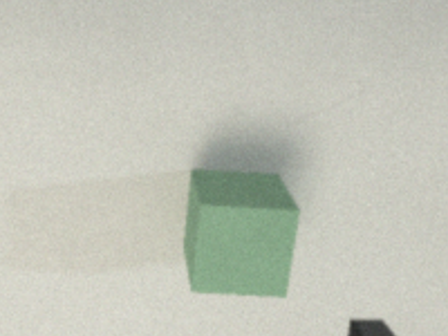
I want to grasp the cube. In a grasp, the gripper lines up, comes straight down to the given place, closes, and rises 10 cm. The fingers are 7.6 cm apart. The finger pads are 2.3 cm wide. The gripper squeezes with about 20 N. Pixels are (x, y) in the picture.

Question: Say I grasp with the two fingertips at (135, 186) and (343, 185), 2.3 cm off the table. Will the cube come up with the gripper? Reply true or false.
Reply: true
